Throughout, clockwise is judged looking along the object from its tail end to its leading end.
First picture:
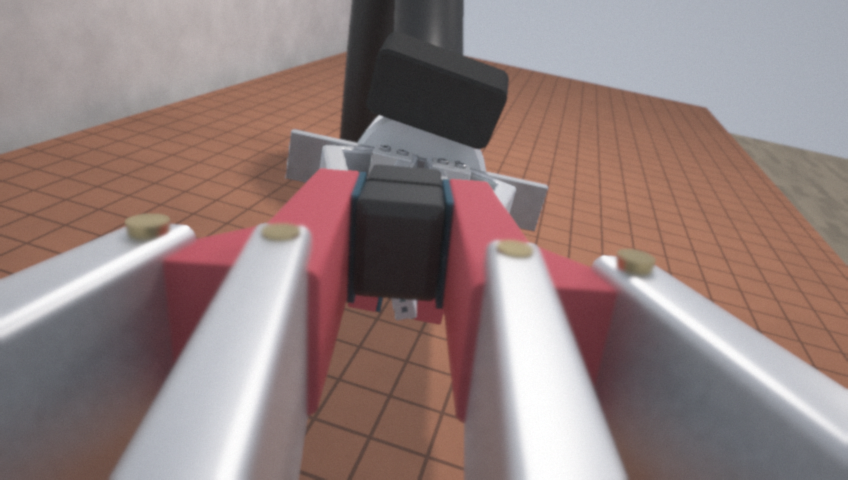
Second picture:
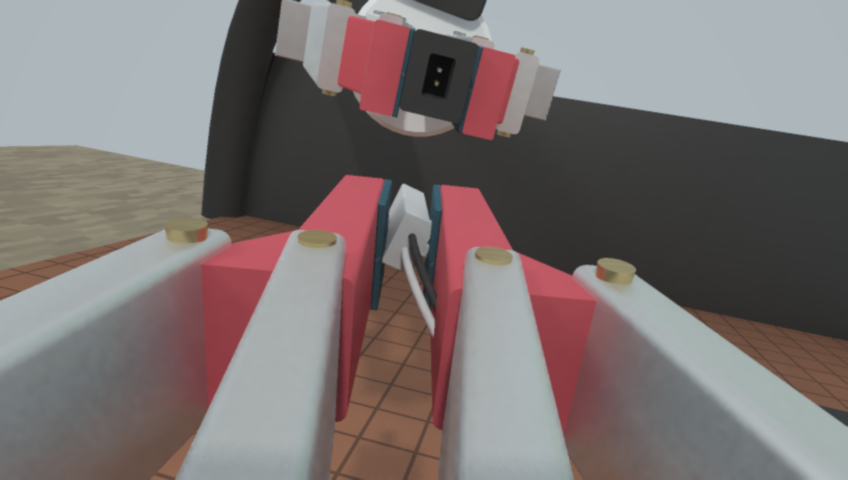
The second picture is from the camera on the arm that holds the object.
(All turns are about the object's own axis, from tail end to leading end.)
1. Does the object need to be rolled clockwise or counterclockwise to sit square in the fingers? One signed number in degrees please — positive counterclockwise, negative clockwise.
21
